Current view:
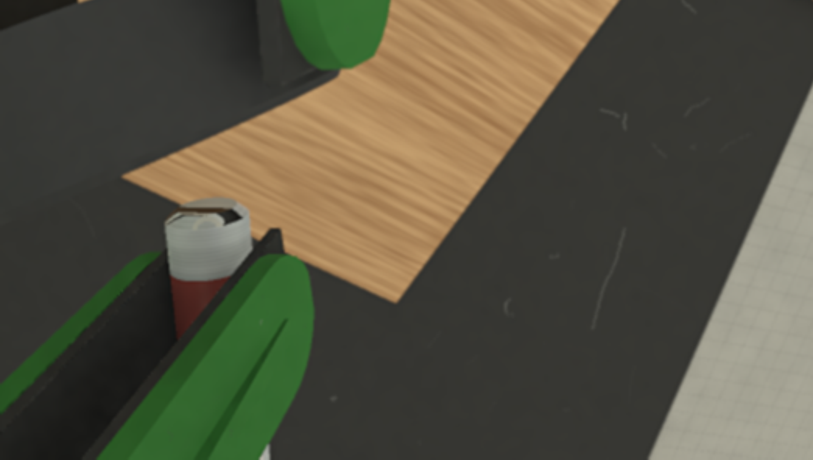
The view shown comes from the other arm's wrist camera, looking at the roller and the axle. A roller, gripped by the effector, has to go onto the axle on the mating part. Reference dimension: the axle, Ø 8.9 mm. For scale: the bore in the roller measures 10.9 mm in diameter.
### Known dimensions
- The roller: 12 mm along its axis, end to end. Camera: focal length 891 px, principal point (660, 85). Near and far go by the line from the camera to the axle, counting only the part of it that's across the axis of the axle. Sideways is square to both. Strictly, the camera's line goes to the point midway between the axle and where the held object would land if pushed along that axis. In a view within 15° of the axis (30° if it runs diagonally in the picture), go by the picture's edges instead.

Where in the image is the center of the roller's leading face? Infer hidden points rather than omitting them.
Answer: (166, 148)
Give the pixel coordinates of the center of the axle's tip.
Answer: (207, 206)
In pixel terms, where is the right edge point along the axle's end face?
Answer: (236, 202)
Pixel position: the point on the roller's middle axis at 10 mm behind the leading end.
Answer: (109, 40)
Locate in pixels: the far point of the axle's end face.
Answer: (205, 198)
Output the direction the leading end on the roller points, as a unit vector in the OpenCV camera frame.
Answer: [0.37, 0.91, 0.18]
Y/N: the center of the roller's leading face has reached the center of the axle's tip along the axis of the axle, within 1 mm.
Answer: No
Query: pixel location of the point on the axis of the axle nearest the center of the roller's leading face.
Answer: (195, 81)
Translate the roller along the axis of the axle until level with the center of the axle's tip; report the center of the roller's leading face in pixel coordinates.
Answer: (183, 313)
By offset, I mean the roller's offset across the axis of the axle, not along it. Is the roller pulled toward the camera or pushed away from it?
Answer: pulled
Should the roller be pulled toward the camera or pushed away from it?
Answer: pushed
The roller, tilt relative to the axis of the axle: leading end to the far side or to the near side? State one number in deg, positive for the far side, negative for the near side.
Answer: -12
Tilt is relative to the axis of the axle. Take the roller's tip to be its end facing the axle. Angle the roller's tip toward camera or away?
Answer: away
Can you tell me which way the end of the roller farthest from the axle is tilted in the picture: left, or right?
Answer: Left
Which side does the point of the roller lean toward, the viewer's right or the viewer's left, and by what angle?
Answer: The viewer's right, 20°
